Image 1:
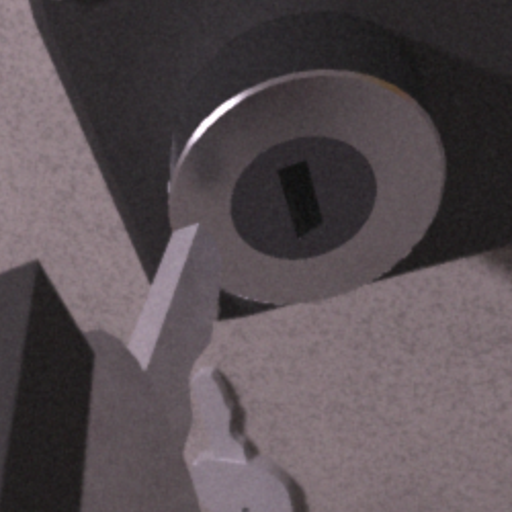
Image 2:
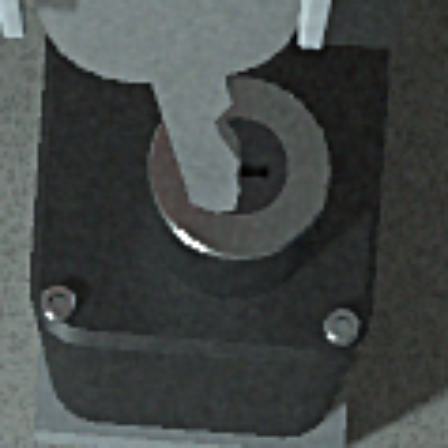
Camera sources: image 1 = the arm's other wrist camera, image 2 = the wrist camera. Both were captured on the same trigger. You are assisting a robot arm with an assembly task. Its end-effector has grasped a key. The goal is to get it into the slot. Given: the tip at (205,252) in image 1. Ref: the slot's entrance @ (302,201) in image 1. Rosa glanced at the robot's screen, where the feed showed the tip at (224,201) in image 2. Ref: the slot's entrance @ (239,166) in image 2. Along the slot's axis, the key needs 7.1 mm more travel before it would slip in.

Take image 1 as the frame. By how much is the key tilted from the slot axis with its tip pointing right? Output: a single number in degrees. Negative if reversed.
7
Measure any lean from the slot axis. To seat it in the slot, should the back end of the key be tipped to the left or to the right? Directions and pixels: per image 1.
right
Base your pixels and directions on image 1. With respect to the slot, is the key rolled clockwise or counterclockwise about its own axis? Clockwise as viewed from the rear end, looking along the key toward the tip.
Counterclockwise
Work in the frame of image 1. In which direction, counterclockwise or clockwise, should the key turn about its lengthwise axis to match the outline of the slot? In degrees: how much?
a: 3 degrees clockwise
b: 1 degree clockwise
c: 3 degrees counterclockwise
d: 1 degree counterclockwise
a
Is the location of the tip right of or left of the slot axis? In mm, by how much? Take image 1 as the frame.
Left, 10 mm
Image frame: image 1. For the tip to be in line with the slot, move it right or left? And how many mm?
Right, 10 mm
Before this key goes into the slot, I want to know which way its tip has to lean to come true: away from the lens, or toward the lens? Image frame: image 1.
Toward the lens
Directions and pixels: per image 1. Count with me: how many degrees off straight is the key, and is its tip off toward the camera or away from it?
10 degrees, away from the camera.
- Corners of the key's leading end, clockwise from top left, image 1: (188,245), (213,237), (222,259), (197,267)
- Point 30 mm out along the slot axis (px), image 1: (320,396)
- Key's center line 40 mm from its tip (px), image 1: (125,492)
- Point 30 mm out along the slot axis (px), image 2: (261,14)
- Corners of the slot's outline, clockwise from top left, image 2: (210,153), (270,159), (268,178), (209,173)
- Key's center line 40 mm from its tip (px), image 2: (174,11)
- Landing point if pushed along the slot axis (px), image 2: (221,228)
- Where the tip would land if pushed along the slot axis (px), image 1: (205,213)
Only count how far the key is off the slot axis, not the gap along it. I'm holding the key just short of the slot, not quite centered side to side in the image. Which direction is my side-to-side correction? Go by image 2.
Rightward.
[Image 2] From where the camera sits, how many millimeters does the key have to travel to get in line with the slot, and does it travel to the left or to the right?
2 mm, to the right
